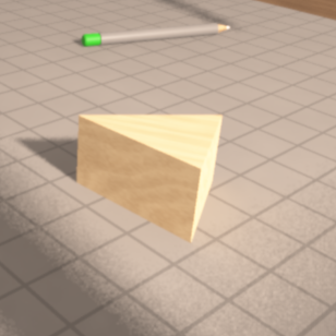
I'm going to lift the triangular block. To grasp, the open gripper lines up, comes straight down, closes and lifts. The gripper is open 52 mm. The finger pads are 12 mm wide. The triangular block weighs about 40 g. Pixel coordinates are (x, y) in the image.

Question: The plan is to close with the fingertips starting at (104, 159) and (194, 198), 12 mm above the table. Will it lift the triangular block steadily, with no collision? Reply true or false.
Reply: false
